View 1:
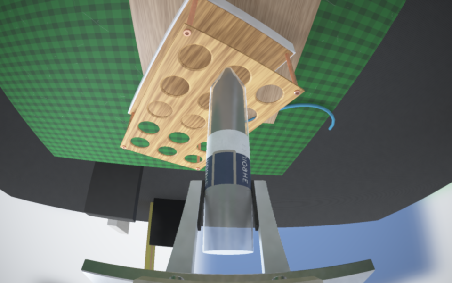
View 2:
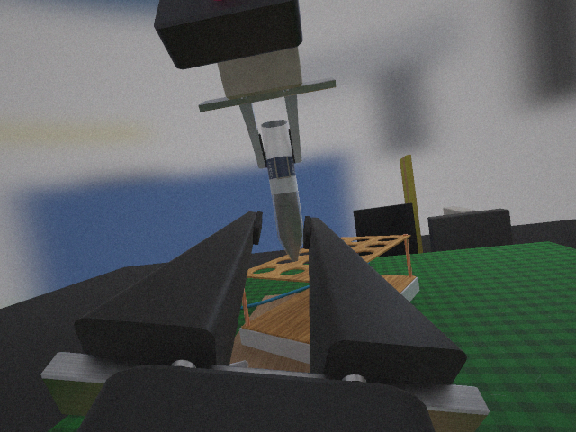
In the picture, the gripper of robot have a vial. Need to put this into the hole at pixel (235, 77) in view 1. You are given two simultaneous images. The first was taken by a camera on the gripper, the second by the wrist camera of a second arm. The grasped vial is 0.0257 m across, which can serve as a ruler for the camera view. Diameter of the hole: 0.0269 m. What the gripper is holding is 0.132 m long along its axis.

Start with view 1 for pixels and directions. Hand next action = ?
Shift the vial 6 mm right and 22 mm away from the camera. Then guide it straight in.
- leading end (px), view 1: (228, 69)
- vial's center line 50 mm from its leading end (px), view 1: (228, 120)
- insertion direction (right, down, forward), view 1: [0.00, -0.85, 0.53]
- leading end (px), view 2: (294, 261)
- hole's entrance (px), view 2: (292, 271)
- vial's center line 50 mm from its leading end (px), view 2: (287, 209)
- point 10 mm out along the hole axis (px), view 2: (290, 261)
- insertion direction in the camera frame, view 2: [0.15, 0.99, 0.06]
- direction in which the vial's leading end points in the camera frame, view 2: [0.15, 0.99, 0.06]
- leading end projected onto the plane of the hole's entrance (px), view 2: (297, 276)
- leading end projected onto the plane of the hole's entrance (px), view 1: (228, 58)
